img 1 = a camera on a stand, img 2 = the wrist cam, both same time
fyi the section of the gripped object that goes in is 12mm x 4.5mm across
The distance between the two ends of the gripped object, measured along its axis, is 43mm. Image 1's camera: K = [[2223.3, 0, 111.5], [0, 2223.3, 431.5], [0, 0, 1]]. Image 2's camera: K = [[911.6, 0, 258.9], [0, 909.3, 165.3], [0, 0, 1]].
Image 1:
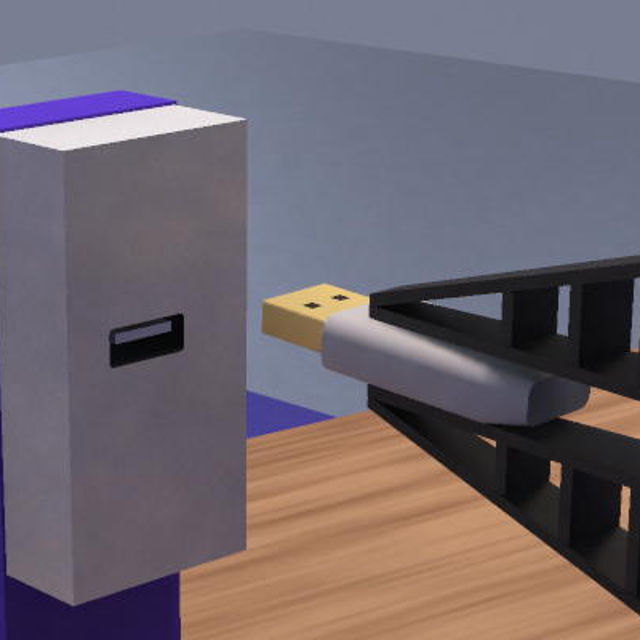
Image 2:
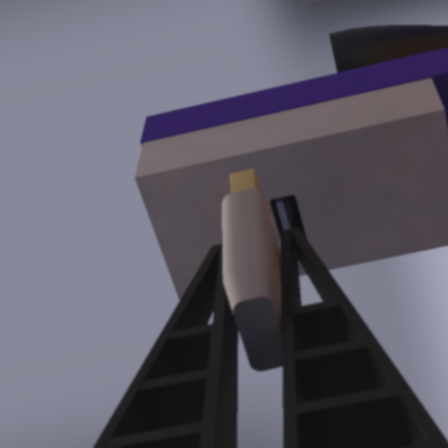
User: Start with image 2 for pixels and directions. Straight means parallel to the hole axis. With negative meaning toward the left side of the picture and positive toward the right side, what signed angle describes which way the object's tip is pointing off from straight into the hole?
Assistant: -3°
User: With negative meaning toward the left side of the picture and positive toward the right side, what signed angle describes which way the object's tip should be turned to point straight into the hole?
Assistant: +3°
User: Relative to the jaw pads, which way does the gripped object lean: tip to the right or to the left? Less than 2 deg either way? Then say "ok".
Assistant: Left
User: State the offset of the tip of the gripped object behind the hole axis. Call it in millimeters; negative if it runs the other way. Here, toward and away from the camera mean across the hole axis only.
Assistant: -13
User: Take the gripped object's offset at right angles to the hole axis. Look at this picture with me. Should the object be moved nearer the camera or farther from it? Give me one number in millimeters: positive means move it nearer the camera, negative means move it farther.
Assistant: -13 mm
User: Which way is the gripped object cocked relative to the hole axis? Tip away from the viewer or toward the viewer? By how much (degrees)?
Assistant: Away, 4 deg
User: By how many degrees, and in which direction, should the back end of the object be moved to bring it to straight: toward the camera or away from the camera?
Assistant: 4°, away from the camera
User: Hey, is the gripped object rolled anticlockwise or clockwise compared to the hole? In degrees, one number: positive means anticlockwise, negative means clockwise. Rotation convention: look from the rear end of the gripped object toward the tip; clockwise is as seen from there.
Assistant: 0
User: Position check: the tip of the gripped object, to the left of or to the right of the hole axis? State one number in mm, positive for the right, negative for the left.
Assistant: -7
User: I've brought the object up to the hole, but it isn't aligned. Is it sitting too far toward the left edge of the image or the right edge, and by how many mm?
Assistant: The left edge, 7 mm
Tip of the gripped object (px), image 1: (292, 307)
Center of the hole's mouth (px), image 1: (147, 340)
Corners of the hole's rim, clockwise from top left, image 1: (109, 330), (184, 312), (184, 350), (109, 369)
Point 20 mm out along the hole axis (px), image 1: (250, 373)
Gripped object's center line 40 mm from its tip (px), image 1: (541, 389)
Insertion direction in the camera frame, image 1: [-0.63, -0.24, 0.74]
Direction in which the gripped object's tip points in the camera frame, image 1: [-0.68, -0.28, 0.68]
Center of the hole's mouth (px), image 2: (289, 223)
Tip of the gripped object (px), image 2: (250, 199)
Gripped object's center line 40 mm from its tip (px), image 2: (260, 324)
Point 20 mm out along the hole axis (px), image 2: (292, 282)
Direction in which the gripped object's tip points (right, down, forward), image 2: [-0.04, -0.41, 0.91]
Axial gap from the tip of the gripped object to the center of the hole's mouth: 12 mm
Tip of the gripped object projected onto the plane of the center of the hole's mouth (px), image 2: (251, 166)
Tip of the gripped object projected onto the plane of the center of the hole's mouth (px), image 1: (229, 289)
